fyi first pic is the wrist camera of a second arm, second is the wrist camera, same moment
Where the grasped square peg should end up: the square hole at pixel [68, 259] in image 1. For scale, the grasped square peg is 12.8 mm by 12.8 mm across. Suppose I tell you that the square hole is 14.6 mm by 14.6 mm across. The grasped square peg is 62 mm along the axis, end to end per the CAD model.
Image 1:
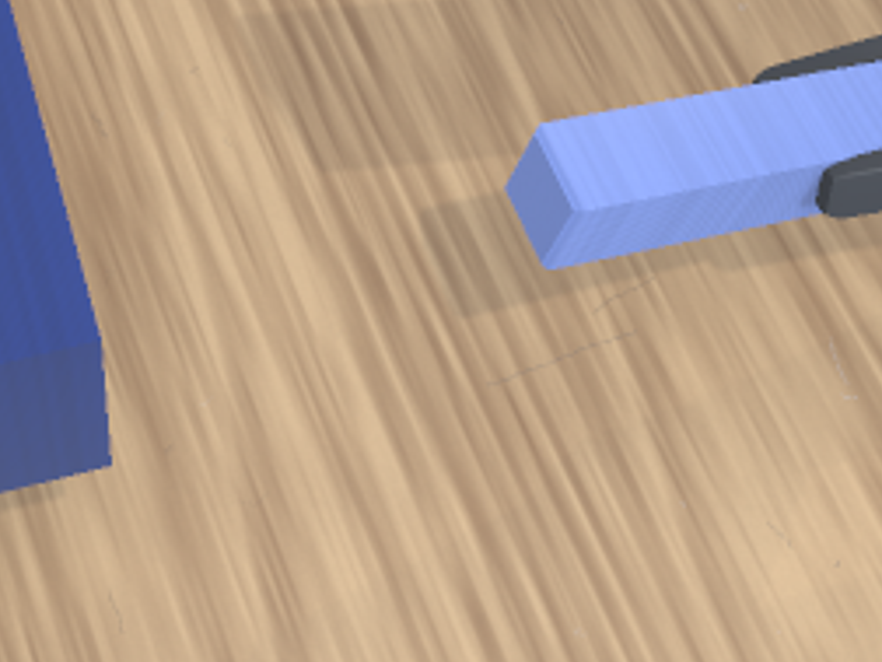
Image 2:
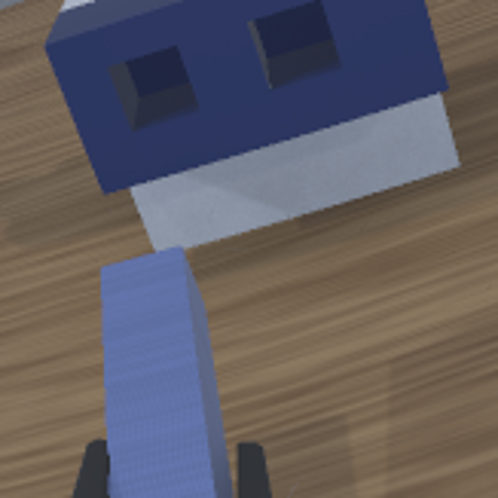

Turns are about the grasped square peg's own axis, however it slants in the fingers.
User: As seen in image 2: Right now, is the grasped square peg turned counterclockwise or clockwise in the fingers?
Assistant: Counterclockwise
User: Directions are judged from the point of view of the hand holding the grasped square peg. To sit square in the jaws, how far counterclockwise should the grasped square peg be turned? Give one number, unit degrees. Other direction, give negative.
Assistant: -16
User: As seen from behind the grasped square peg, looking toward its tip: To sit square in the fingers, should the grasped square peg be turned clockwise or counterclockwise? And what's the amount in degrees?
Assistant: 16 degrees clockwise
